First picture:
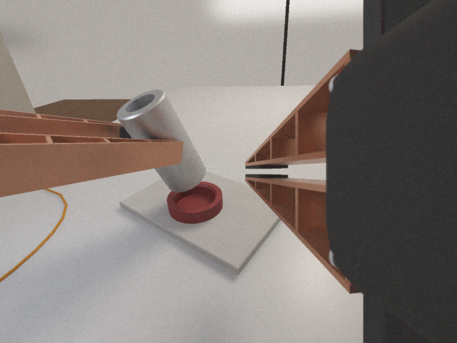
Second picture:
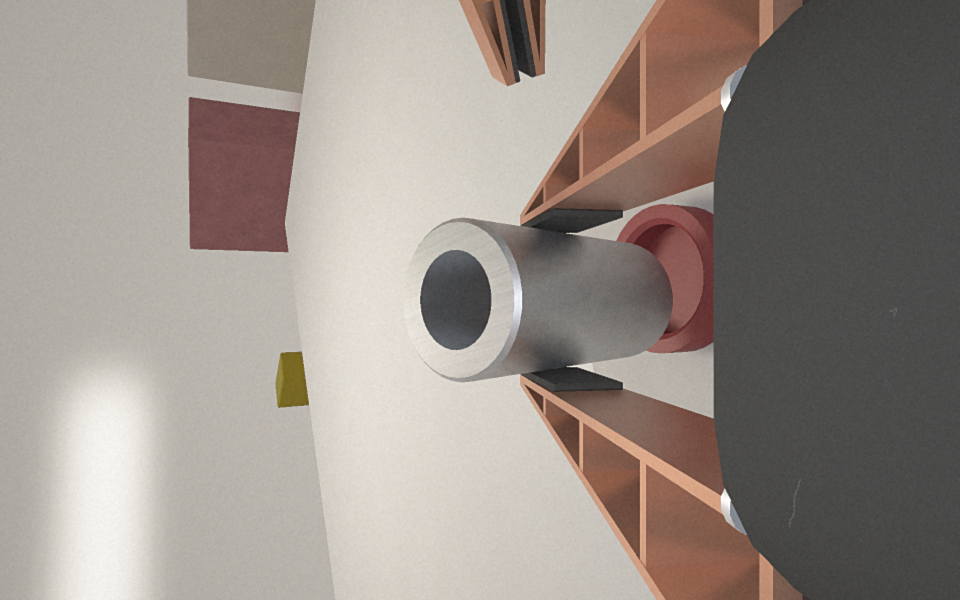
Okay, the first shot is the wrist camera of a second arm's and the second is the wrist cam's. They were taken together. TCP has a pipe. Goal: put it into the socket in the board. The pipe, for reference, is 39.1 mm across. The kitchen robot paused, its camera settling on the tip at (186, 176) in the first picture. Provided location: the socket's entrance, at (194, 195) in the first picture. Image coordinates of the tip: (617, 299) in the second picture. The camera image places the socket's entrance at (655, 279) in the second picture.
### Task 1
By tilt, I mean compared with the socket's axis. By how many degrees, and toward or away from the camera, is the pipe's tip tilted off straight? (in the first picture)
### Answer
10 degrees, away from the camera.
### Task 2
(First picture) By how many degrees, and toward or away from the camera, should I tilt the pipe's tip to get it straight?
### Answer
10 degrees, toward the camera.
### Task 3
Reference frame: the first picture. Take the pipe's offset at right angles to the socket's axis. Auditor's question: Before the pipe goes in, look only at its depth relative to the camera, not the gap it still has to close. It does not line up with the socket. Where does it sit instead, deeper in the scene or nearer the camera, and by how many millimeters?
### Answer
Deeper in the scene, 5.7 mm
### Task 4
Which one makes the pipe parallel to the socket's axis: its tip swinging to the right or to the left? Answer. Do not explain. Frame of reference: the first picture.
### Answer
Left
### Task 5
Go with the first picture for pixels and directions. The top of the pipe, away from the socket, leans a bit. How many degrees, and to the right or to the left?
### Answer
19° to the left
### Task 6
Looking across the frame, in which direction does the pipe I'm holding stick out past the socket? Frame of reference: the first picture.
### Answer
To the left.
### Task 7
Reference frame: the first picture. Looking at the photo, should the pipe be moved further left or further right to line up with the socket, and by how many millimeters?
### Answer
Further right, 5.1 mm
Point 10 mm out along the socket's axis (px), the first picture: (193, 186)
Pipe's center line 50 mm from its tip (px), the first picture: (159, 134)
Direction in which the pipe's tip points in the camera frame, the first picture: [0.32, 0.69, 0.65]
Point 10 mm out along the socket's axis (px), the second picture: (633, 278)
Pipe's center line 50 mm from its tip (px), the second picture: (527, 299)
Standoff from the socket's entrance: 0.0190 m
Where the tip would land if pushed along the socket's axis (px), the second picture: (659, 299)
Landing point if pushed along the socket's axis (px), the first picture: (189, 193)
